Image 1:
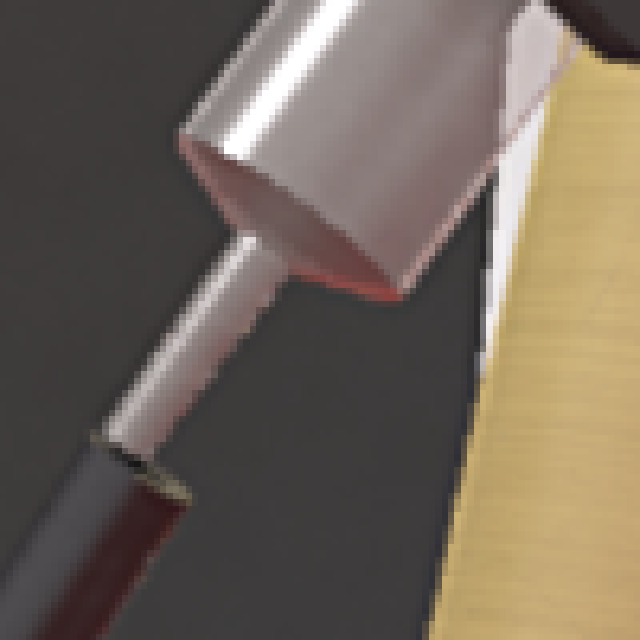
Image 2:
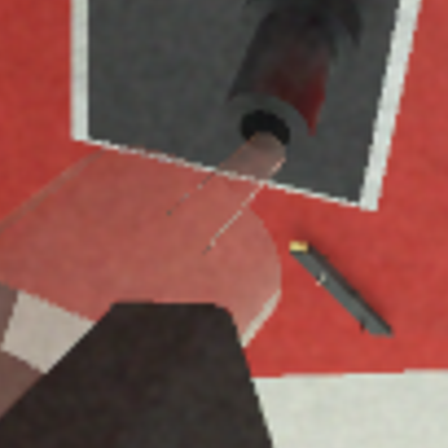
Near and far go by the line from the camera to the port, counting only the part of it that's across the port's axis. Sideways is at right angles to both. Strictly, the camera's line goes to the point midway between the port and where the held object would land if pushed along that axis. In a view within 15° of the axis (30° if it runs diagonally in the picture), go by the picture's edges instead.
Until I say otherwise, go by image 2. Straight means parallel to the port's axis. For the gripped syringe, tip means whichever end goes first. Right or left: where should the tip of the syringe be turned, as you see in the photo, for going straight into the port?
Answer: left
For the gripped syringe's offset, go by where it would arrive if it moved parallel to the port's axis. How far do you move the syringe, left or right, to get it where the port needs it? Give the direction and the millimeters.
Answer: 0.9 mm left
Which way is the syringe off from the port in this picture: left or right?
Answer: right
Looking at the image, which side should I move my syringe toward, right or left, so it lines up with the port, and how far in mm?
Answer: Left, 0.9 mm
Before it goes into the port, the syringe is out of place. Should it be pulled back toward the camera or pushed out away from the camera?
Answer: Pulled back
